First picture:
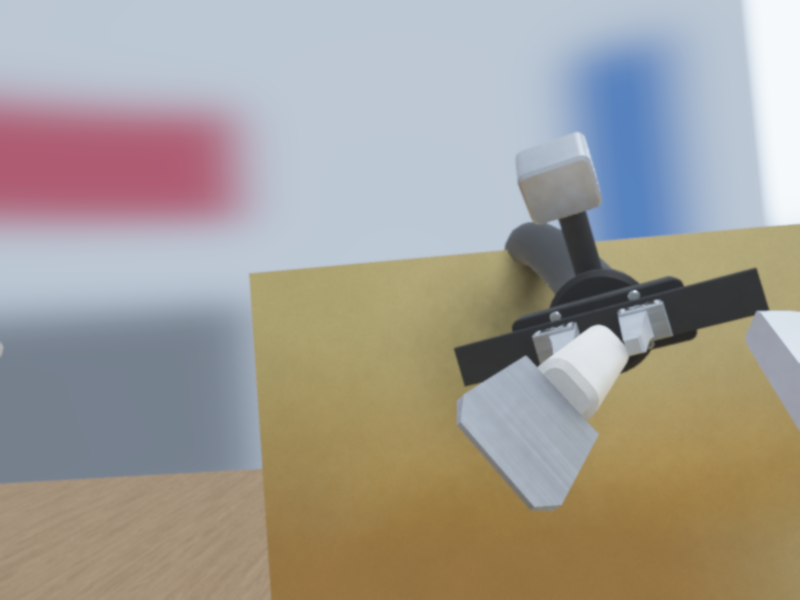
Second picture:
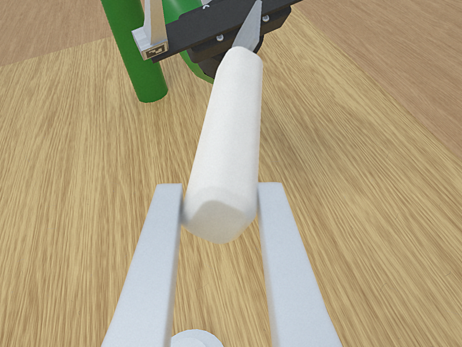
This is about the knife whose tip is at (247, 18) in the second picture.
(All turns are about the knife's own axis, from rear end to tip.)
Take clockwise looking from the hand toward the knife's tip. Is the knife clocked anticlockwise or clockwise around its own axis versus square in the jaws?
Clockwise
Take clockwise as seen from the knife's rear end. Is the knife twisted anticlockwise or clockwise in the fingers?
Clockwise
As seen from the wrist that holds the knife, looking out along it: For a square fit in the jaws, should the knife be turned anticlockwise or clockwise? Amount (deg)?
28 deg anticlockwise
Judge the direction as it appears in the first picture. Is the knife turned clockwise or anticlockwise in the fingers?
Anticlockwise
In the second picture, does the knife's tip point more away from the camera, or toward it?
Away
